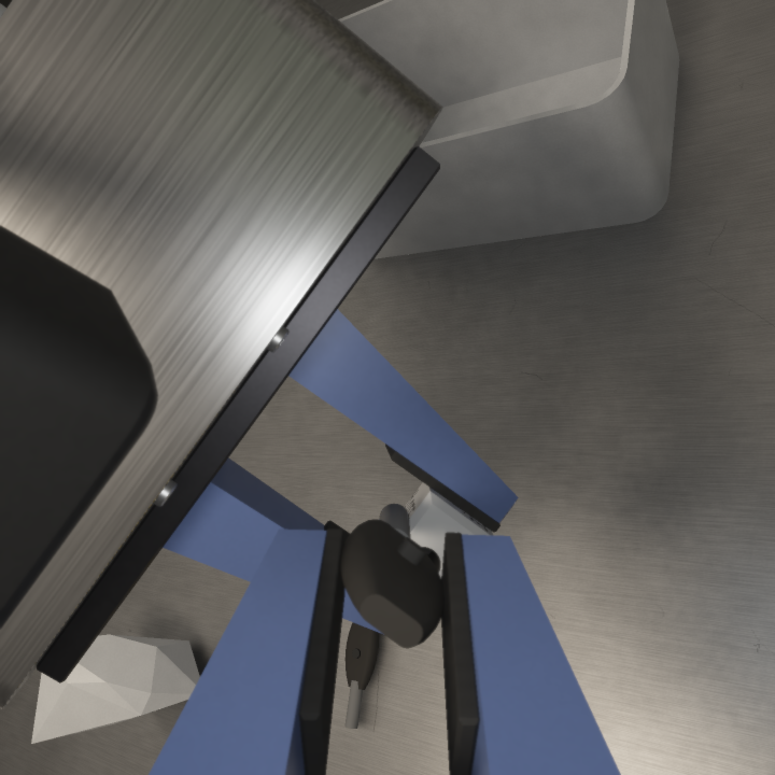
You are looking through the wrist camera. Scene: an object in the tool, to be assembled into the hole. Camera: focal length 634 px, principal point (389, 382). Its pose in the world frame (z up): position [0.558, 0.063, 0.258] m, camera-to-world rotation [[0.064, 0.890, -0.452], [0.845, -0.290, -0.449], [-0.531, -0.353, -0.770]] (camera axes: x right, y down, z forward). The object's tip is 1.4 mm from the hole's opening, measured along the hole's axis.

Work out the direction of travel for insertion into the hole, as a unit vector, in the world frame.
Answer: [-0.48, -0.43, -0.77]

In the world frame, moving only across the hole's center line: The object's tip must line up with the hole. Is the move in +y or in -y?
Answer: +y

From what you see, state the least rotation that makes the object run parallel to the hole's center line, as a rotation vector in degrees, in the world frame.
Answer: [0, 0, 0]

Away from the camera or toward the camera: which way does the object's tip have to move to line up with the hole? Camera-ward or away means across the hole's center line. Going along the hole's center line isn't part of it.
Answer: Away

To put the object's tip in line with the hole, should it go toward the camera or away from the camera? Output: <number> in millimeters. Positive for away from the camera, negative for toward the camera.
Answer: 9.6
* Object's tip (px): (394, 517)
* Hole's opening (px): (422, 564)
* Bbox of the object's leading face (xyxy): [379, 503, 409, 532]
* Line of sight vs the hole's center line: 18 degrees
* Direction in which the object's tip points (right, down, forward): [0.01, -0.03, 1.00]
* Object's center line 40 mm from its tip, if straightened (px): (392, 595)
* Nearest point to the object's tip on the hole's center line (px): (423, 566)
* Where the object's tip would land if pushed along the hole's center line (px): (394, 516)
